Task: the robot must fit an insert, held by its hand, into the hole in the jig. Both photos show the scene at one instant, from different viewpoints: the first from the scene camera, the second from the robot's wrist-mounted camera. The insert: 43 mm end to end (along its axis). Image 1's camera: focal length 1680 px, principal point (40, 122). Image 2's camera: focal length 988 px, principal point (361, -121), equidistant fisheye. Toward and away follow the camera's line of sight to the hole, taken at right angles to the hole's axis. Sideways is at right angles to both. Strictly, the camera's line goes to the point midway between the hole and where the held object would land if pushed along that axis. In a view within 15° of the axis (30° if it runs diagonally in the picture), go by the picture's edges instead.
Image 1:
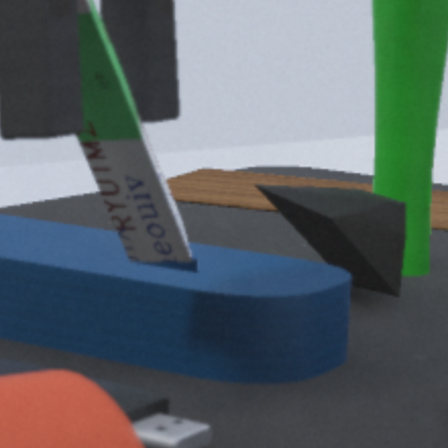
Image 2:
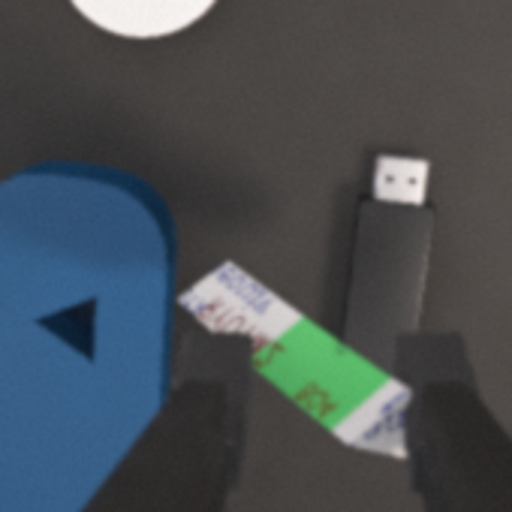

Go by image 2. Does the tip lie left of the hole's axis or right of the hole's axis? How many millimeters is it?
15.8 mm right

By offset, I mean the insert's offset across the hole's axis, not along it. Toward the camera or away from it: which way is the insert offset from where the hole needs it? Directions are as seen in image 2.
Toward

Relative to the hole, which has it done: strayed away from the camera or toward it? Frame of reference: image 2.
toward

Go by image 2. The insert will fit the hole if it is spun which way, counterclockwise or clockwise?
clockwise

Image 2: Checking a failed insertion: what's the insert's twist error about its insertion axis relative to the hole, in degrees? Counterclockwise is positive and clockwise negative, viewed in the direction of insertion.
4.7°

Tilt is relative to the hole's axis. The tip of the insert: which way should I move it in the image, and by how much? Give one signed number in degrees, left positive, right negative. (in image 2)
-32.8°

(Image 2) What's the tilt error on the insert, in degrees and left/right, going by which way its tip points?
32.8° left

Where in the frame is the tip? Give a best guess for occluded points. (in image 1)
(168, 248)

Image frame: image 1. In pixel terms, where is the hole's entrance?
(175, 264)

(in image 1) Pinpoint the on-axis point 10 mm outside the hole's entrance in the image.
(178, 197)

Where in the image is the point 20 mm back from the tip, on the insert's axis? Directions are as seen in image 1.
(119, 129)

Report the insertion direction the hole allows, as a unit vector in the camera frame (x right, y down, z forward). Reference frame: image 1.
[-0.04, 0.99, 0.11]

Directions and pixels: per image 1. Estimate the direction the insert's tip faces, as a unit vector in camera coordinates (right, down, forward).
[0.35, 0.79, 0.50]

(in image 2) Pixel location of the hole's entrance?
(74, 327)

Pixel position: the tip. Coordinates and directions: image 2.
(211, 293)

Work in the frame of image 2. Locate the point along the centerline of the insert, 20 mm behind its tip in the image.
(282, 350)

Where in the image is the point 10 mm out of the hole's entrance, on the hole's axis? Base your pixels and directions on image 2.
(58, 349)

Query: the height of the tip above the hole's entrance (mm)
6.8

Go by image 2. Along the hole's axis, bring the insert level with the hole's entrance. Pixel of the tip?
(215, 279)

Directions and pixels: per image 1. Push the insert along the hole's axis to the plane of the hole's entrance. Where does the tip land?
(166, 298)

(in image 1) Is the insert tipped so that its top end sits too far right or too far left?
left

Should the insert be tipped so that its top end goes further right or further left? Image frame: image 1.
right

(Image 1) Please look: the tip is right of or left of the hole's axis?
Left
